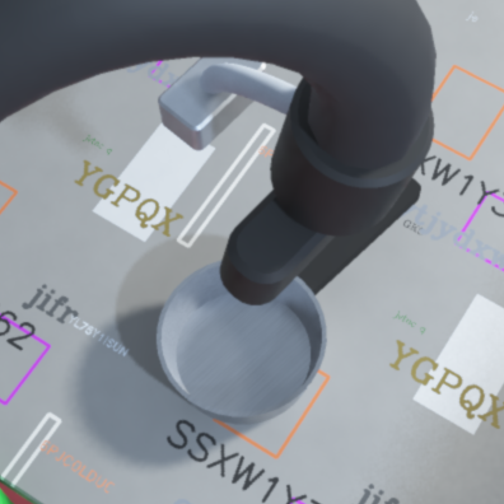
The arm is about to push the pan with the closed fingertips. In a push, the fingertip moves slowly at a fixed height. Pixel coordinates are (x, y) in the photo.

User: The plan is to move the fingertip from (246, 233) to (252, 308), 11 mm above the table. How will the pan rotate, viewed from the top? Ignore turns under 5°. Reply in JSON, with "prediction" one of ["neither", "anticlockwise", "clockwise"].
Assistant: {"prediction": "neither"}
